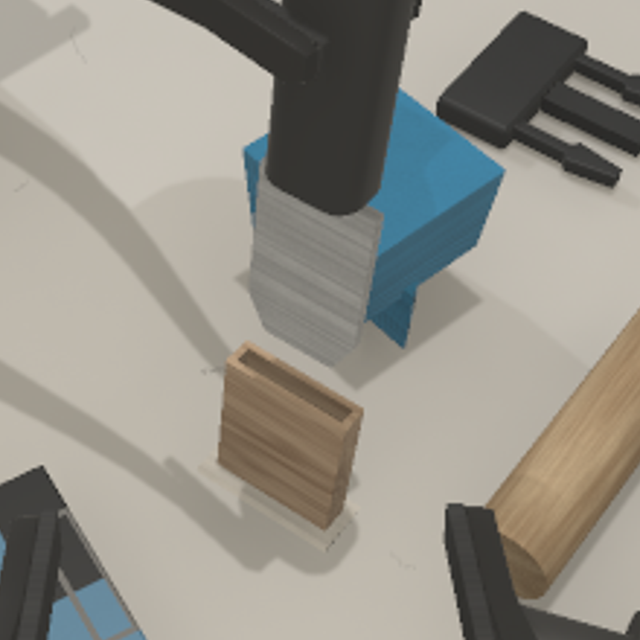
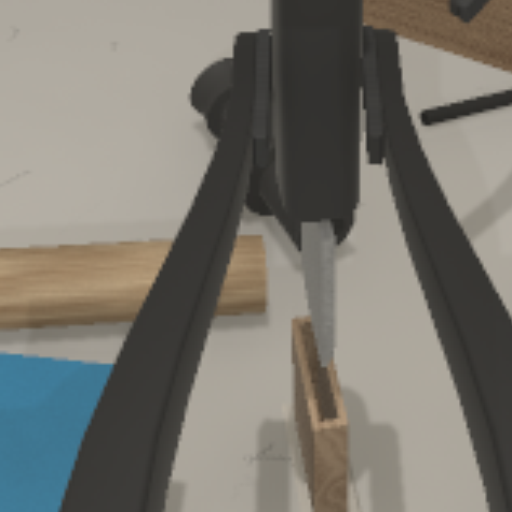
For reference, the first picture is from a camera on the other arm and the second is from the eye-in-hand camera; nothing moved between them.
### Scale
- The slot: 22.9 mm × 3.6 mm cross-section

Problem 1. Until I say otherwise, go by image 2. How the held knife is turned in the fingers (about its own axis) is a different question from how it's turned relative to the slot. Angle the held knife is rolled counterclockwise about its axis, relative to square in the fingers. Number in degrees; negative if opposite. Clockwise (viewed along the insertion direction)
10
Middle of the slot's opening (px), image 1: (294, 385)
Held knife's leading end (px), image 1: (299, 347)
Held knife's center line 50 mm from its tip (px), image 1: (330, 123)
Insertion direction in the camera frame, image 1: [-0.06, 0.63, 0.77]
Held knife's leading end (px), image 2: (317, 336)
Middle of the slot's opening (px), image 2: (318, 369)
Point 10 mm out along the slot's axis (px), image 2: (317, 335)
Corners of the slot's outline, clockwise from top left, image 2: (299, 323), (316, 320), (338, 418), (319, 421)
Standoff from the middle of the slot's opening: 10.0 mm
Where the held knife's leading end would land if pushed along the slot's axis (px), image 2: (318, 370)
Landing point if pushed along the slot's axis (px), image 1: (293, 384)
